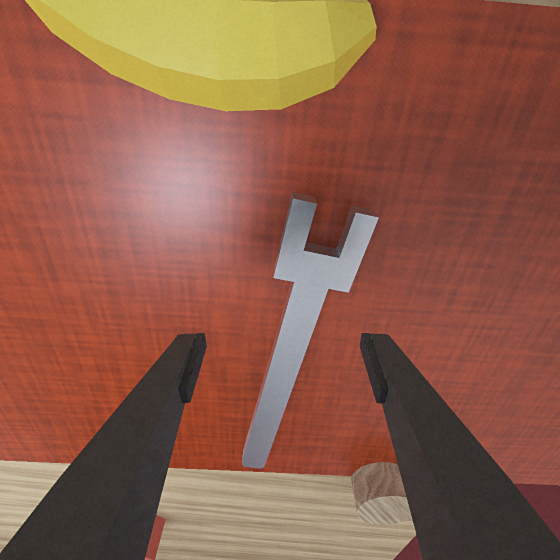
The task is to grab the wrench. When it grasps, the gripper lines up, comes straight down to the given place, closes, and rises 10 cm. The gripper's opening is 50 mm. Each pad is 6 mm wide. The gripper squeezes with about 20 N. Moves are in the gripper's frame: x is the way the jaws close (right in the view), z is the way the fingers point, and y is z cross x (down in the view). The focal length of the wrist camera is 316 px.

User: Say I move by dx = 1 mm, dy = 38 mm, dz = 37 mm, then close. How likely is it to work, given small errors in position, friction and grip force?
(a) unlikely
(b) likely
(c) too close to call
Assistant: c
